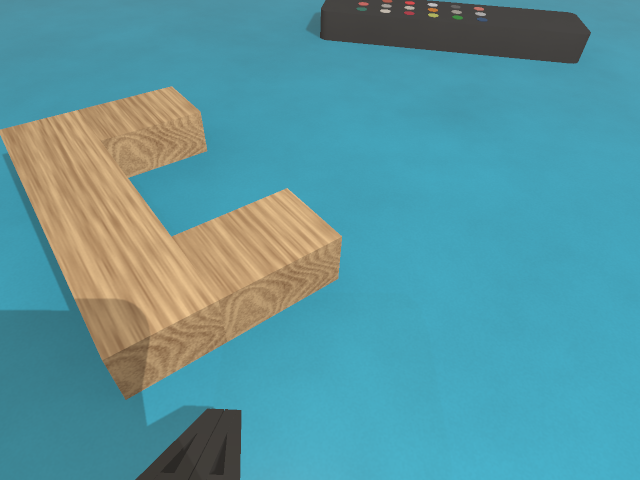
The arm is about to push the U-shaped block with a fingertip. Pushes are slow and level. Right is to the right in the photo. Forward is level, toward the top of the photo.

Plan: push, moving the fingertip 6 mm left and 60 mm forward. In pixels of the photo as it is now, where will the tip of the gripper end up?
(236, 243)

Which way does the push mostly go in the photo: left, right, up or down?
up

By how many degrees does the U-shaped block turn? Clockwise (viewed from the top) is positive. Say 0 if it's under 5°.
-13
